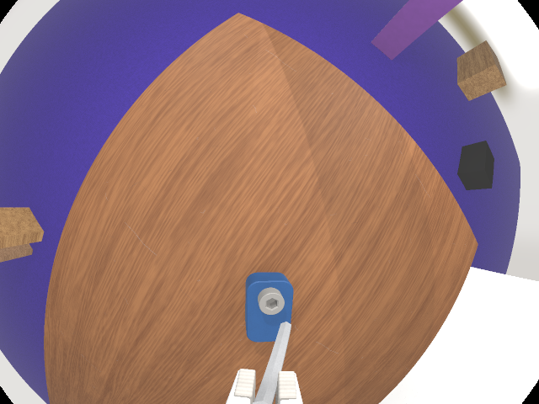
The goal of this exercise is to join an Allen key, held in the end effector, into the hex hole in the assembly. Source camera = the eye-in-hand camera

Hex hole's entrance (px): (272, 304)
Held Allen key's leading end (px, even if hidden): (286, 325)
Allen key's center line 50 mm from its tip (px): (271, 377)
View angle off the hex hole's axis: 29°
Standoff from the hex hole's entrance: 17.9 mm
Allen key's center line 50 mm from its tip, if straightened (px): (308, 375)
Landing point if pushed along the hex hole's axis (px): (280, 313)

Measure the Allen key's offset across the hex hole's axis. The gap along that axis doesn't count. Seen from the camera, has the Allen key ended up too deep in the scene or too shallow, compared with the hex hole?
Too deep

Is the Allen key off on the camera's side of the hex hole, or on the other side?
the other side

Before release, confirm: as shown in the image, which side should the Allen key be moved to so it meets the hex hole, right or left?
Left

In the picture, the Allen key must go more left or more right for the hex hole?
More left

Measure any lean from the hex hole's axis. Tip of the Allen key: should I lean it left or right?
Left.

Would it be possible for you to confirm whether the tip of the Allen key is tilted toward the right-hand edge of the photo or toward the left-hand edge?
It is tilted toward the right-hand edge.
